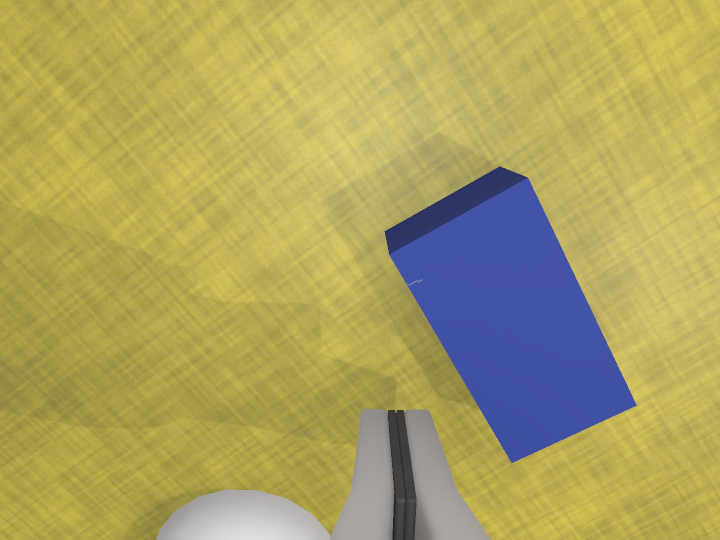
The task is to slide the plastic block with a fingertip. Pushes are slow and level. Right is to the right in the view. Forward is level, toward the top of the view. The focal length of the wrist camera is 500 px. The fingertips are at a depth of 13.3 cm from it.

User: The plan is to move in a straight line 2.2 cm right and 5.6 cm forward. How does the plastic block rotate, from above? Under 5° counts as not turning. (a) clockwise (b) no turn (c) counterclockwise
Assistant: a

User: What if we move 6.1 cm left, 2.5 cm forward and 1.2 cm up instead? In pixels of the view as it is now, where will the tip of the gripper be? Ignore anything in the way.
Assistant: (129, 385)

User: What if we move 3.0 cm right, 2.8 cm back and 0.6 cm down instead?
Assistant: (491, 513)
